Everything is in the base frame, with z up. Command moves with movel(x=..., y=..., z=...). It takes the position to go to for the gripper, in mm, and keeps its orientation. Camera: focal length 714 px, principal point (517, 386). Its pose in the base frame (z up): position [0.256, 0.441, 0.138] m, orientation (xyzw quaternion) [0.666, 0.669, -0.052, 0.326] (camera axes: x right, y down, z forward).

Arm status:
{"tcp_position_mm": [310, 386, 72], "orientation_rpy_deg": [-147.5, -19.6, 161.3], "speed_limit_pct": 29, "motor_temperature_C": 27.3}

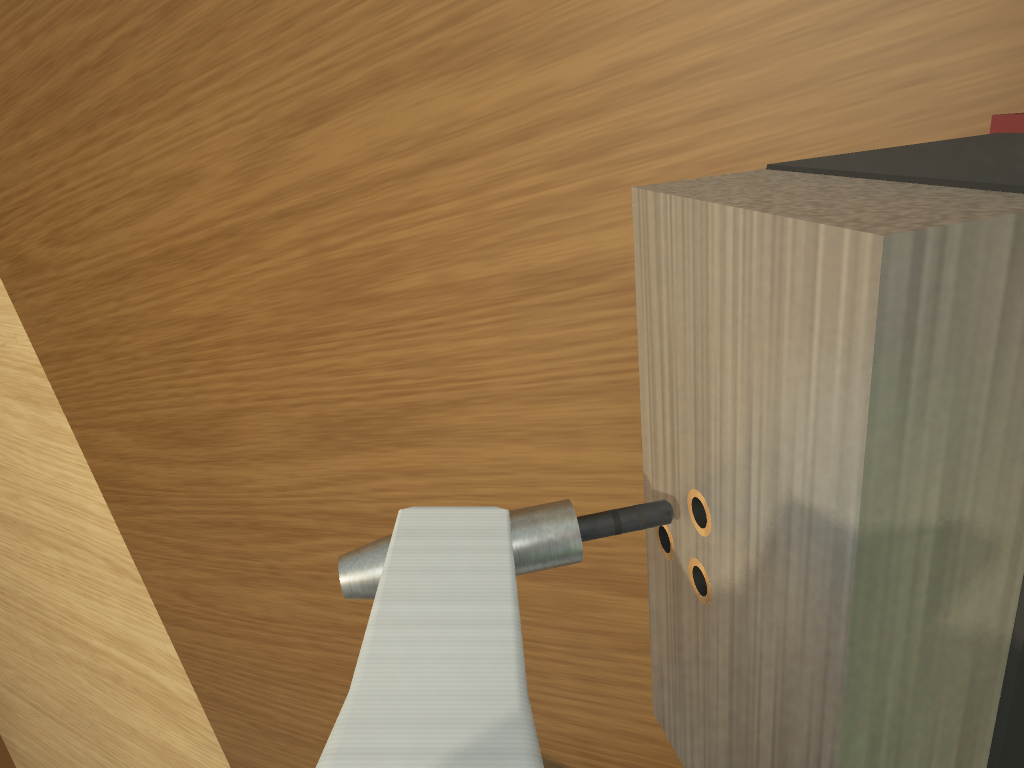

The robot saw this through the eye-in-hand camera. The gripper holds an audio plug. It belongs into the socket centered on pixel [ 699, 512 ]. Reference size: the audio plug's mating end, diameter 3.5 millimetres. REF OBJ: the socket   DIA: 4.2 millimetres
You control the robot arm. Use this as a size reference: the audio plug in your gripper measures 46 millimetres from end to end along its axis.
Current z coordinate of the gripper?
72
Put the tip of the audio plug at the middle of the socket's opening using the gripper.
movel(x=307, y=391, z=75)
